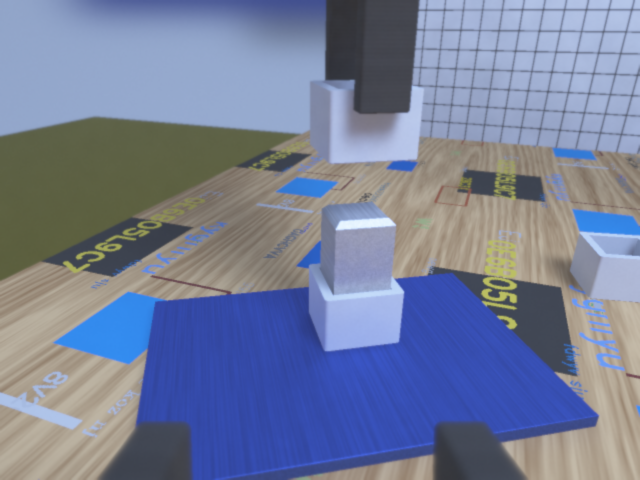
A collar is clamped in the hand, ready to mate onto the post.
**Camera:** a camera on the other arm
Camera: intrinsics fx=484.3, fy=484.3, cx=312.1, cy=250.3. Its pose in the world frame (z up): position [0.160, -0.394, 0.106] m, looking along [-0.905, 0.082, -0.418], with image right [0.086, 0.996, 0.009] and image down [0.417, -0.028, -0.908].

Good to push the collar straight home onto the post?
Yes. It's lined up and straight, so guide it straight on.
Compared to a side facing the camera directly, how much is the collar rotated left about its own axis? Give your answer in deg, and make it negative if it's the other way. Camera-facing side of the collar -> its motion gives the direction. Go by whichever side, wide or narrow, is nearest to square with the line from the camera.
-18
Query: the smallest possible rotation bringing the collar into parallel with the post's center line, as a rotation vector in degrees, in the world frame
[0, 0, 0]
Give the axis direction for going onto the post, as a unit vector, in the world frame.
[0.00, 0.00, -1.00]
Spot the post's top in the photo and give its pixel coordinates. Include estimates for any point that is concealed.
[357, 211]
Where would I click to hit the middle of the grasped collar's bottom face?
[360, 151]
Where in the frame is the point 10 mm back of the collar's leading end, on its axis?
[361, 119]
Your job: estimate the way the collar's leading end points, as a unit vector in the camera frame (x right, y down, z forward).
[-0.01, 0.91, 0.42]
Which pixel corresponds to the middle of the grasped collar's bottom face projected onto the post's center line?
[360, 151]
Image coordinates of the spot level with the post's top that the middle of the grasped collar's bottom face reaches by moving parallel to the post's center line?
[357, 211]
